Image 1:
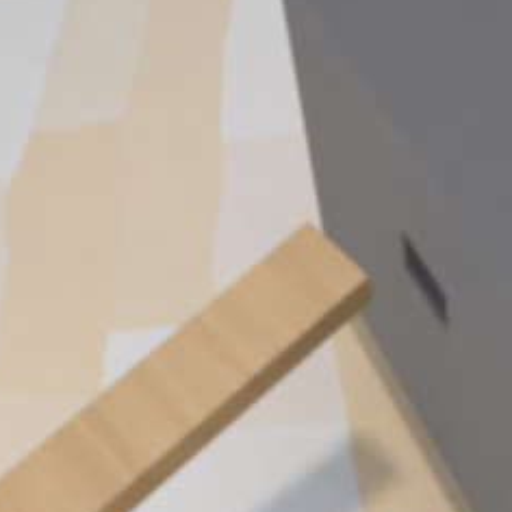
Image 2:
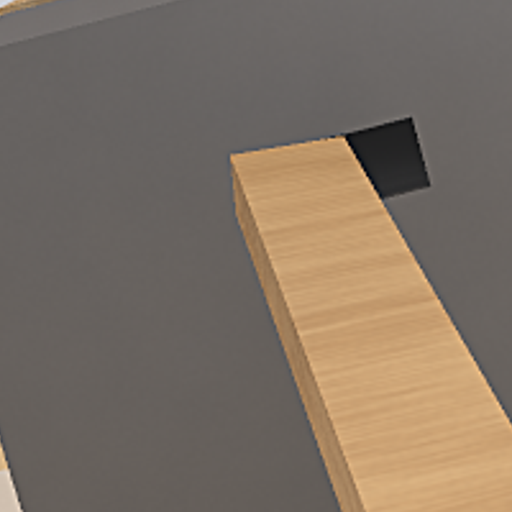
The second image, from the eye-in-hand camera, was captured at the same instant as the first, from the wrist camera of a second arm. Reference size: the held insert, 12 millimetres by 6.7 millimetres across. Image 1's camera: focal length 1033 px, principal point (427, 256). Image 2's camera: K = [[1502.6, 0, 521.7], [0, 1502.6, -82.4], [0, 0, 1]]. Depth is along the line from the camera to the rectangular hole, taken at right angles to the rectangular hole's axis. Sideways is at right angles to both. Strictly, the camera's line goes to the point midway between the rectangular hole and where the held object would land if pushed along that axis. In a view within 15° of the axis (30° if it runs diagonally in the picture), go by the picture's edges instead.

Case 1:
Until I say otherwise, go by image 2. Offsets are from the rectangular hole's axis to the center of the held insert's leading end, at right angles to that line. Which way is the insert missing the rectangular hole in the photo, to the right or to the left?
It's missing it to the left.
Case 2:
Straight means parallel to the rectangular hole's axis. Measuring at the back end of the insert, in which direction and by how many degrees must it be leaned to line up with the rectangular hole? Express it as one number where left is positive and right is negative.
+19°
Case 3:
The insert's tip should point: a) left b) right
b
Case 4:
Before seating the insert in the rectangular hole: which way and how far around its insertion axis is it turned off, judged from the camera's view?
clockwise 11°
